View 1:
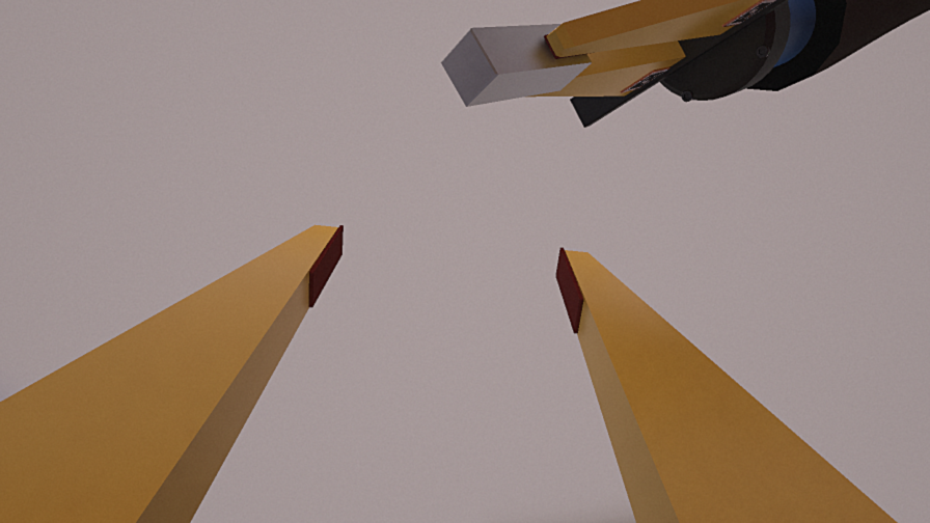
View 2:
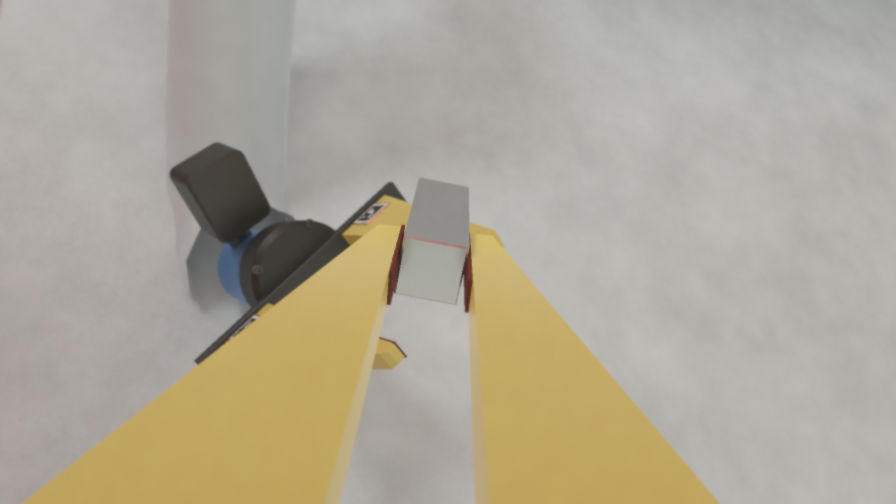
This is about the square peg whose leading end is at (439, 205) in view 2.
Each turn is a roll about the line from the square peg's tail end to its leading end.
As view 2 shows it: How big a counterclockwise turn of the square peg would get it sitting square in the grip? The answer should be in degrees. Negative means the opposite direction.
5
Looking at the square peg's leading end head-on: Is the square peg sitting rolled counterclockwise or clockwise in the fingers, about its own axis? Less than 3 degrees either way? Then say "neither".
Counterclockwise
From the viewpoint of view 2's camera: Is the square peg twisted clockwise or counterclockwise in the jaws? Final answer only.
Clockwise
